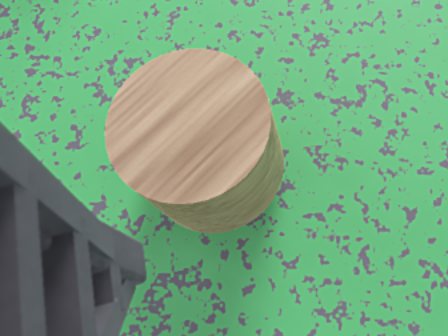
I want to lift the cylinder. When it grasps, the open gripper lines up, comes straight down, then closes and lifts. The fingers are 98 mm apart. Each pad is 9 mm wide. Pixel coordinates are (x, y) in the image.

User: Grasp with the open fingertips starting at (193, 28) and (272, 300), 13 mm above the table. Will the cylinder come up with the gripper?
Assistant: Yes
